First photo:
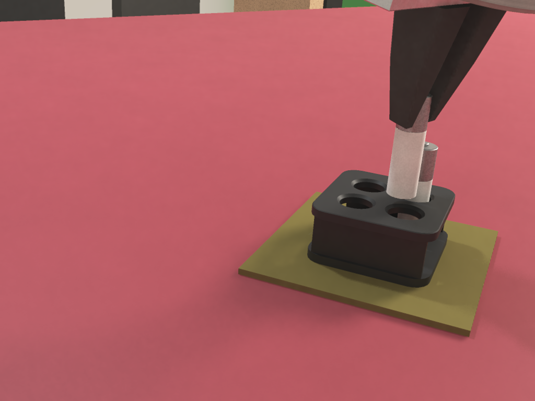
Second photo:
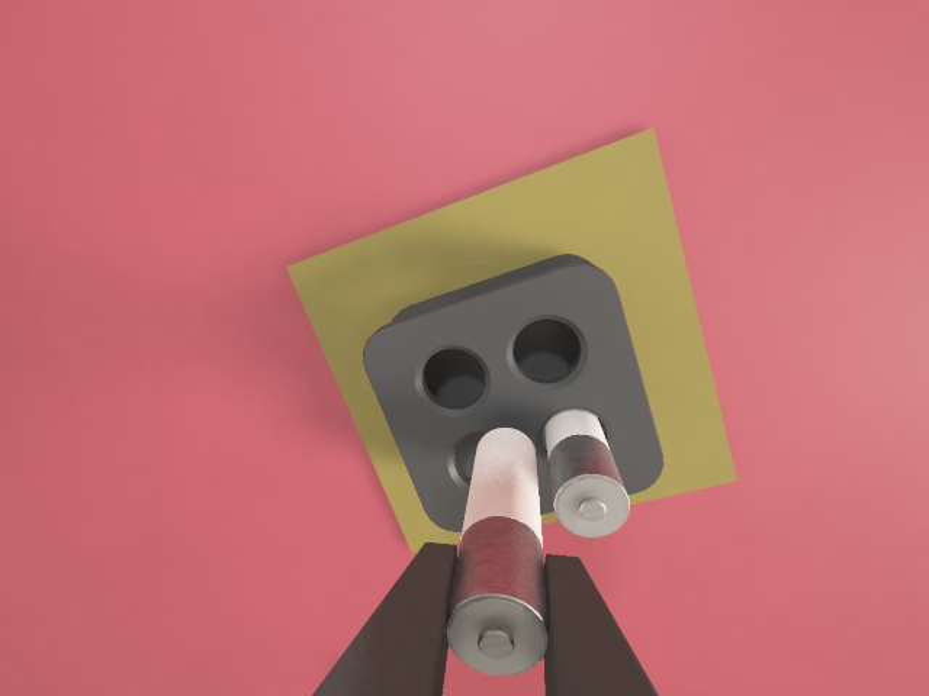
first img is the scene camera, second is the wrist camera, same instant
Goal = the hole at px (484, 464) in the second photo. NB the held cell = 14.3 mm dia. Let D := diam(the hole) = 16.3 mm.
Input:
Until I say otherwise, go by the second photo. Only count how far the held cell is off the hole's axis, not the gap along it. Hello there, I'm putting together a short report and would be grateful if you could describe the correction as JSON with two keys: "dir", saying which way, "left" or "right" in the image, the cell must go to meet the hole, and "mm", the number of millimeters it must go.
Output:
{"dir": "left", "mm": 5.2}
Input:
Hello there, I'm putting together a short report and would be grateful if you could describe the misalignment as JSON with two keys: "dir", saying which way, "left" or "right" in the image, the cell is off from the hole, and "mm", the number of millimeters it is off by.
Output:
{"dir": "right", "mm": 5.2}
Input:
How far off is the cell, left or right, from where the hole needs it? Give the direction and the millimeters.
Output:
5.2 mm right
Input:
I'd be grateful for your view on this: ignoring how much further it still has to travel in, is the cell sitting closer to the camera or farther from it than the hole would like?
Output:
closer
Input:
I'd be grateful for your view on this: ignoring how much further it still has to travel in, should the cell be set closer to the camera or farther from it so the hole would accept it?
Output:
farther
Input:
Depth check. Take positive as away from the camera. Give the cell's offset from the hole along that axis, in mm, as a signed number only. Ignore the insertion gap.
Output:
-7.0
